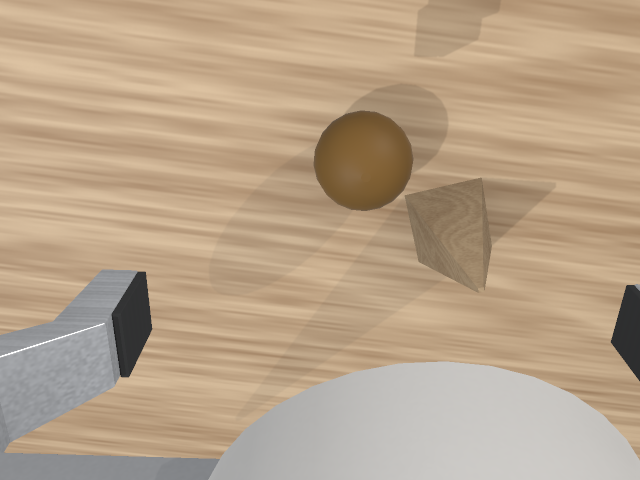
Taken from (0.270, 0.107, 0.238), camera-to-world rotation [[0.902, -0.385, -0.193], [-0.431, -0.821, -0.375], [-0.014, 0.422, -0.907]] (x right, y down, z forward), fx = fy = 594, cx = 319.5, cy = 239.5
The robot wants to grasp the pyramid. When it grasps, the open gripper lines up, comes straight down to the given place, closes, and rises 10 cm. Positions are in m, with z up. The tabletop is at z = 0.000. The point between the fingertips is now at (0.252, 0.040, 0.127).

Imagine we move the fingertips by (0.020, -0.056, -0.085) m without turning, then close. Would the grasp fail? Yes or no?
No

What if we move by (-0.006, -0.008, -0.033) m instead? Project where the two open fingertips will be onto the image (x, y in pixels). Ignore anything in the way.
(179, 268) and (548, 278)
